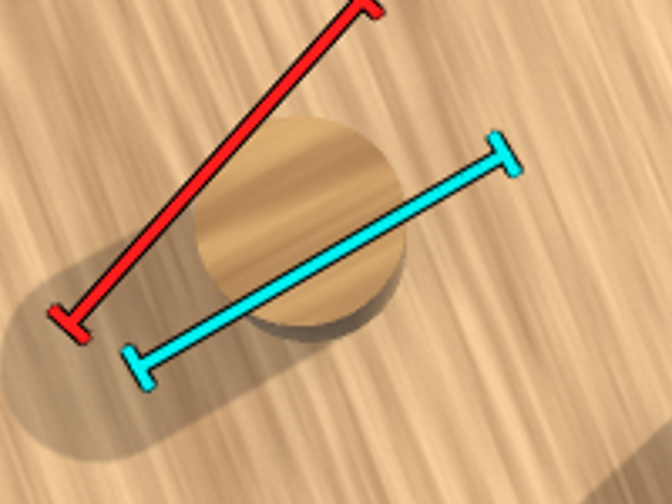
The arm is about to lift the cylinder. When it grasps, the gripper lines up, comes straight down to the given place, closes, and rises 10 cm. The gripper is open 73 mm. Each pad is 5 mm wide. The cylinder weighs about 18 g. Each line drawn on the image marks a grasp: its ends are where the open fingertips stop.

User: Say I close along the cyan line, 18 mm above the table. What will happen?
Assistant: It's held firmly, and lifts cleanly.
